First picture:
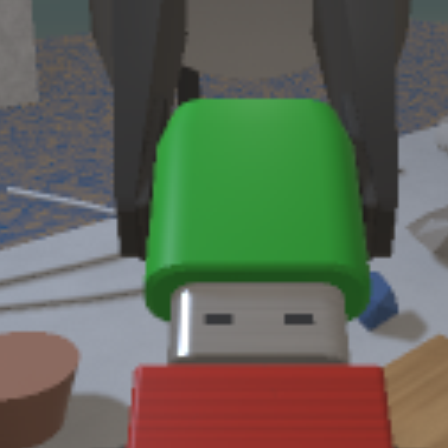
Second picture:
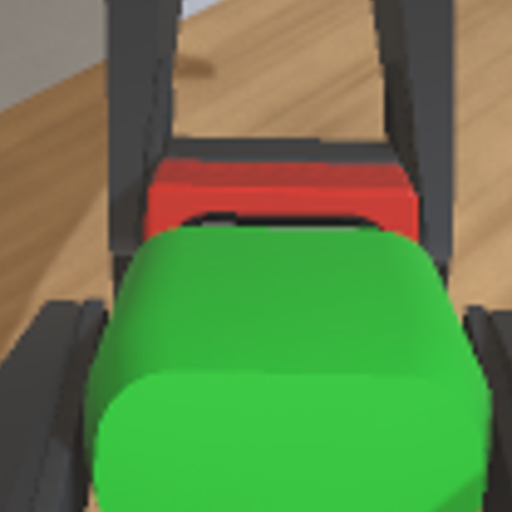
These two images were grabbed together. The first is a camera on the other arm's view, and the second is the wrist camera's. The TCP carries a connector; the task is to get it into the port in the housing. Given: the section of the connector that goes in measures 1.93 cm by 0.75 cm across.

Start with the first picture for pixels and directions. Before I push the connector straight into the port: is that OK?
Yes. It's lined up and straight, so slide it straight in.
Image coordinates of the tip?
(258, 374)
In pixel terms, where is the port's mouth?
(258, 395)
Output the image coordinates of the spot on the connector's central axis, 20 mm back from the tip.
(256, 227)
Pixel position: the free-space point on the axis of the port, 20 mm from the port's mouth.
(256, 243)
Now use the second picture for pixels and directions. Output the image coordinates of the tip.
(280, 268)
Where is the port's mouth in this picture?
(281, 259)
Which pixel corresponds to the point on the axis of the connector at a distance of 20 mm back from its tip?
(284, 355)
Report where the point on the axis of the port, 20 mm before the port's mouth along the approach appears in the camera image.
(284, 342)
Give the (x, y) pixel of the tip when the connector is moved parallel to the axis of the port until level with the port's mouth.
(280, 259)
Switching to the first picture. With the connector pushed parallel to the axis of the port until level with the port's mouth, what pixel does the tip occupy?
(259, 395)
